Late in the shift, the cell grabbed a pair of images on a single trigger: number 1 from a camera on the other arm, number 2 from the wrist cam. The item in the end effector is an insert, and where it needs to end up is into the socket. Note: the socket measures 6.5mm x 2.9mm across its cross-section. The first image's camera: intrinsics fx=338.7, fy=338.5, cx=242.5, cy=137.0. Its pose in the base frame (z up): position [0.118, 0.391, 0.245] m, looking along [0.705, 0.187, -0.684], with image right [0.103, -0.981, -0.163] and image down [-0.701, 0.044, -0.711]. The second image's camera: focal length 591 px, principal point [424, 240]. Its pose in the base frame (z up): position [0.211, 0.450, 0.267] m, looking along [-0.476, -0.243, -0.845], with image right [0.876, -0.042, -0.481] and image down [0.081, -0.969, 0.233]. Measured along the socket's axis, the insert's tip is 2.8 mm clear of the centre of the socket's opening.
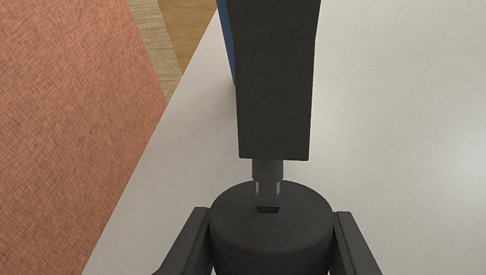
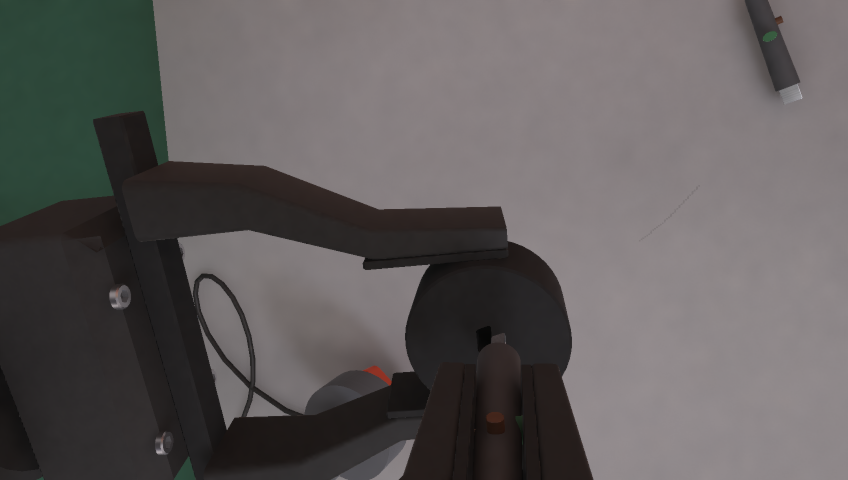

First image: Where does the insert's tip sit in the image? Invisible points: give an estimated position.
[267, 194]

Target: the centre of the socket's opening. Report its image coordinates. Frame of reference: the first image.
[267, 209]

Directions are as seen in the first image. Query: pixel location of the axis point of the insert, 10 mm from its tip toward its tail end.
[267, 161]

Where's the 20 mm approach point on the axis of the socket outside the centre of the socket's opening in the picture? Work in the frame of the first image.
[267, 140]

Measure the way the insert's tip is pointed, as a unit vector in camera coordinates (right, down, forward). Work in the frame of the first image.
[0.03, 0.92, 0.39]

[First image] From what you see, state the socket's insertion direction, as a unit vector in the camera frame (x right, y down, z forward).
[0.03, 0.92, 0.39]

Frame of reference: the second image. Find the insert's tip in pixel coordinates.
[498, 347]

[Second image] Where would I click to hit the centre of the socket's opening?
[484, 340]

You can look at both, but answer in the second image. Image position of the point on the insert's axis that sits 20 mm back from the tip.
[498, 410]

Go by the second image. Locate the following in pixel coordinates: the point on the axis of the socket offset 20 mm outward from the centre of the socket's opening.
[480, 400]

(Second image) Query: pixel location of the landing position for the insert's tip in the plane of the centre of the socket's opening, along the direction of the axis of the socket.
[499, 339]

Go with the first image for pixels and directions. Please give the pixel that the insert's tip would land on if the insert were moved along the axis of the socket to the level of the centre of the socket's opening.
[267, 203]

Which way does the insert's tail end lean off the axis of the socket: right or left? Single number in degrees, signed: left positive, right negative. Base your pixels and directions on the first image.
0

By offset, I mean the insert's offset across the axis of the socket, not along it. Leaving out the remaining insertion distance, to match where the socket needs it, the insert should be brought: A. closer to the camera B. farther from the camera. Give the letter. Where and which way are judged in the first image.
A

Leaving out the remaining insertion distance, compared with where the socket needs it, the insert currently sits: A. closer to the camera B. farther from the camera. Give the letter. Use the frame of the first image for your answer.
B

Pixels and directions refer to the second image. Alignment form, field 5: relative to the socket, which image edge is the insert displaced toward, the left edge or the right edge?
Right edge

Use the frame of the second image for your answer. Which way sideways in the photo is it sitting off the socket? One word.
right
